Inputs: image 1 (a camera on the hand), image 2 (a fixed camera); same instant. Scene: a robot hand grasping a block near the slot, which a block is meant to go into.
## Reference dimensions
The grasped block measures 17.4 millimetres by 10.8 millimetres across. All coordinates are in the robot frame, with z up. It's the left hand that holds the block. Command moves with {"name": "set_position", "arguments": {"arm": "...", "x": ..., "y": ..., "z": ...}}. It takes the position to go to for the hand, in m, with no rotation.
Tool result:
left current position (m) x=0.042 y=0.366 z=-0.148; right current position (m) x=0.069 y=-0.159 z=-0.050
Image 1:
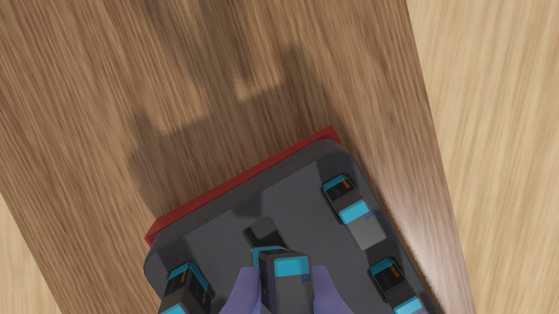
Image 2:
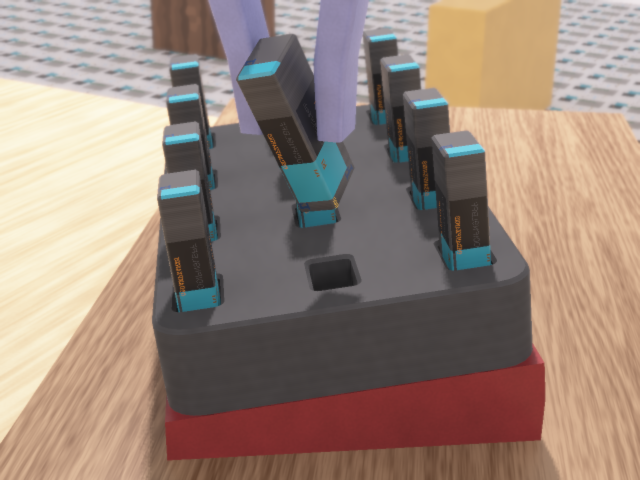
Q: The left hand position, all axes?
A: x=0.042 y=0.366 z=-0.148
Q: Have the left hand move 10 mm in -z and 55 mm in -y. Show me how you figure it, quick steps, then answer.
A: Now at x=0.042 y=0.366 z=-0.148
Move by x=0.000 y=-0.055 z=-0.010
x: 0.042 + 0.000 = 0.042
y: 0.366 - 0.055 = 0.311
z: -0.148 - 0.010 = -0.158
=> {"name": "set_position", "arguments": {"arm": "left", "x": 0.042, "y": 0.311, "z": -0.158}}
